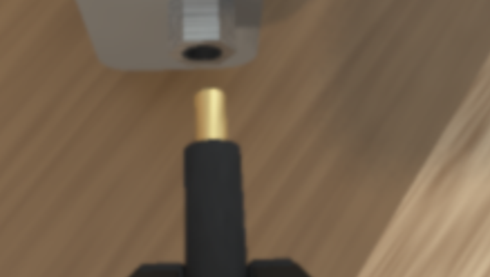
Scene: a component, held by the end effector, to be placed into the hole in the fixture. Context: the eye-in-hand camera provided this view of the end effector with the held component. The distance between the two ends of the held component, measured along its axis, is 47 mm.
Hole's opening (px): (202, 53)
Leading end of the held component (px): (210, 92)
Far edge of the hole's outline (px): (202, 59)
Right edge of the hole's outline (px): (218, 52)
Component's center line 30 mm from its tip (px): (216, 264)
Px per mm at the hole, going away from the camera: 2.2
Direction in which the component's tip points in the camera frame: [-0.04, -0.83, 0.56]
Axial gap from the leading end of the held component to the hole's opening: 7.0 mm
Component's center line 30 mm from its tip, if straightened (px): (216, 267)
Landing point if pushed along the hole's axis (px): (208, 57)
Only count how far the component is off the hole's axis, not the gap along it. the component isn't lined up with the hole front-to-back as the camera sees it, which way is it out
back, away from the camera
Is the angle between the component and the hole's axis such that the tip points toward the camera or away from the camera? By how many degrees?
Away, 5°
